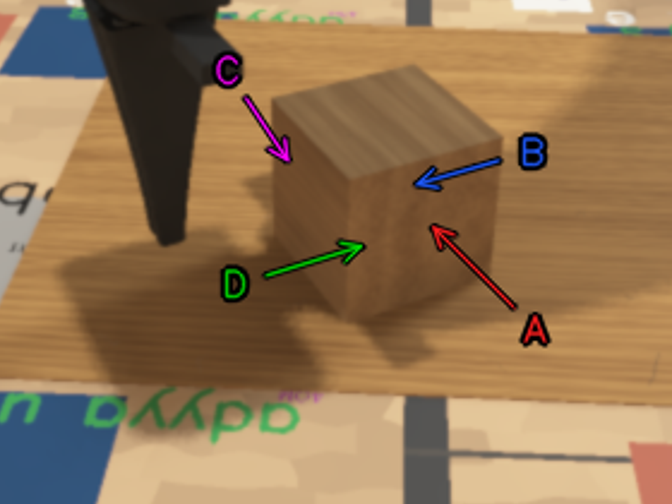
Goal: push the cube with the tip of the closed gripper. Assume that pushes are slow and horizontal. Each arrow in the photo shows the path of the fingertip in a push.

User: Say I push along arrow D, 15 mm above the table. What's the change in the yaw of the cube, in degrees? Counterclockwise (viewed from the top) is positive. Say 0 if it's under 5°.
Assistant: 11
